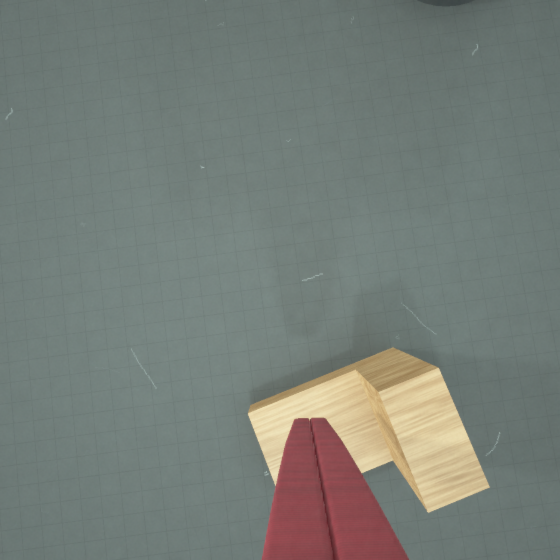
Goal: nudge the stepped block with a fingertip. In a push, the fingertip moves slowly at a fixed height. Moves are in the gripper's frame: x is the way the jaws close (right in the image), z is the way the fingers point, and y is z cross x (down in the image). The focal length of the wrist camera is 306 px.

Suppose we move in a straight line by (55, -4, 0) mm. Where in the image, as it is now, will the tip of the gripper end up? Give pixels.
(431, 412)

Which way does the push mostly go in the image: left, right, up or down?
right

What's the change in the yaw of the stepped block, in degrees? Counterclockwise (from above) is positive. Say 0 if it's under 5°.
-27

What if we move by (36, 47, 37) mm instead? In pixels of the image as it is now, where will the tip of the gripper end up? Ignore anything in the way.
(368, 466)

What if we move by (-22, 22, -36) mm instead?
(258, 543)

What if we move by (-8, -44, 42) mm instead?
(288, 313)

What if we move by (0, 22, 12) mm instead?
(308, 454)

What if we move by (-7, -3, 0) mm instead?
(294, 417)

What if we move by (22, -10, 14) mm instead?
(351, 387)
